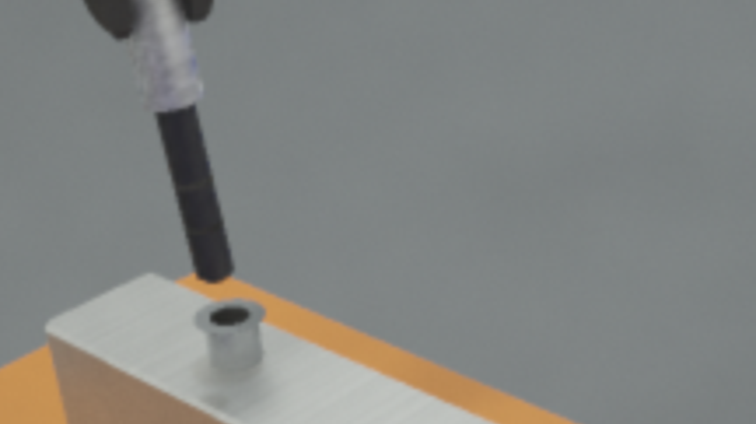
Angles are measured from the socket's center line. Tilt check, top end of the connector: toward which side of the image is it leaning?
Left

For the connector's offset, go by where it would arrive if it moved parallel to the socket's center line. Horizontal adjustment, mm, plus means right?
1.2 mm

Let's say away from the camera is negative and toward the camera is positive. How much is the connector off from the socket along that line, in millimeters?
+6.9 mm

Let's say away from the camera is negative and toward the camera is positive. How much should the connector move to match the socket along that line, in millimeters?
-6.9 mm

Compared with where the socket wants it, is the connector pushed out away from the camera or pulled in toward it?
Pulled in
